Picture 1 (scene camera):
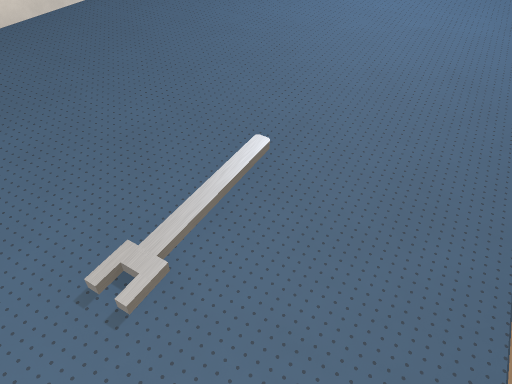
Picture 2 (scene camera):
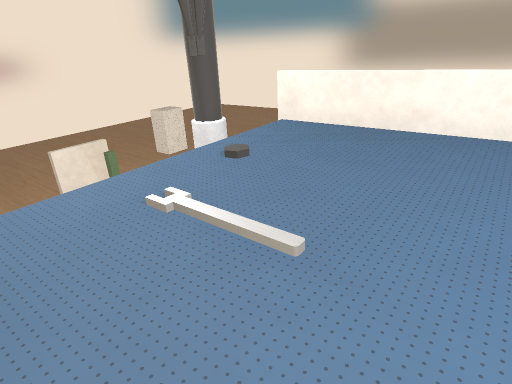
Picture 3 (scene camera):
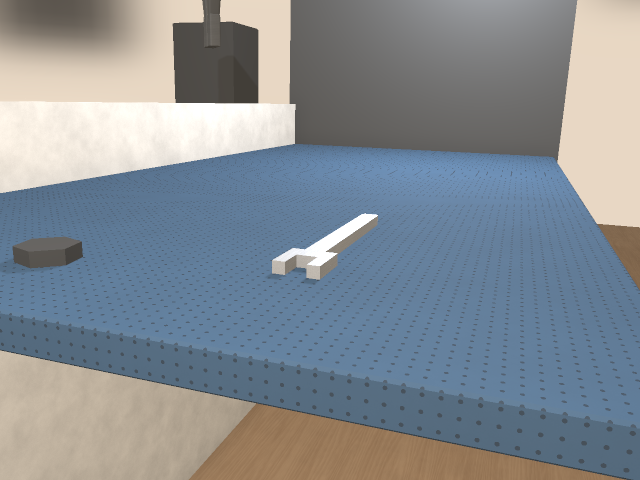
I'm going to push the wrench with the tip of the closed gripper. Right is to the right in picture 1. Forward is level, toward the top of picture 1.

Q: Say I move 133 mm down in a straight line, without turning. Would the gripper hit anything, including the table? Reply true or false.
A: false
